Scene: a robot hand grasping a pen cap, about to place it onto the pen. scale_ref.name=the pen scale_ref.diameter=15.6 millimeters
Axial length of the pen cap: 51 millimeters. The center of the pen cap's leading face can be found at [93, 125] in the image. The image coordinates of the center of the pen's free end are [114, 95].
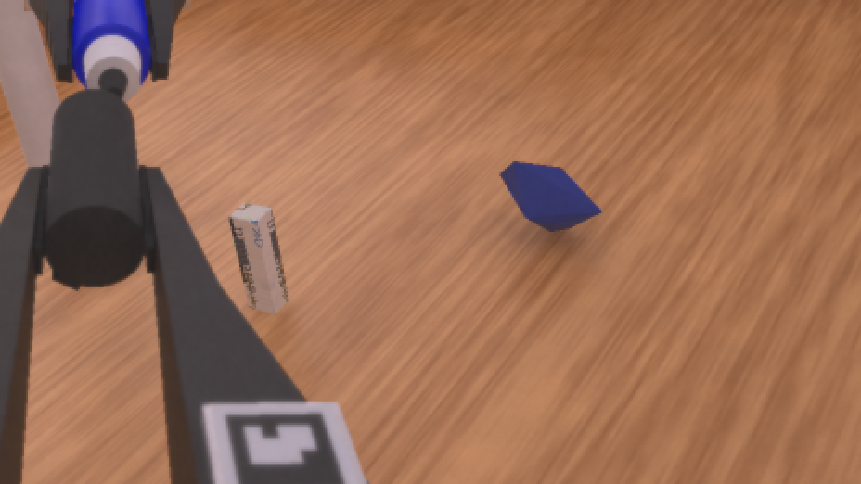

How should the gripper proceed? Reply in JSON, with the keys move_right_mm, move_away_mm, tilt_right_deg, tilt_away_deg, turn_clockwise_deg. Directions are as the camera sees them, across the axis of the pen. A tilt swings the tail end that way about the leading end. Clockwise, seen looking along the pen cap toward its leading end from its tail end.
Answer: {"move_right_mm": 5.3, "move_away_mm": -3.5, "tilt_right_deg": 0, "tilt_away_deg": 0, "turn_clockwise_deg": 0}

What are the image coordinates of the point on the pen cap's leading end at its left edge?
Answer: [52, 126]

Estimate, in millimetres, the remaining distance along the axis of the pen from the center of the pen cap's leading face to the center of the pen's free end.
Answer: 9.0 mm

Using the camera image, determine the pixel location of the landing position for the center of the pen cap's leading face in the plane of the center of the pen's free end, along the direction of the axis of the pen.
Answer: [93, 108]
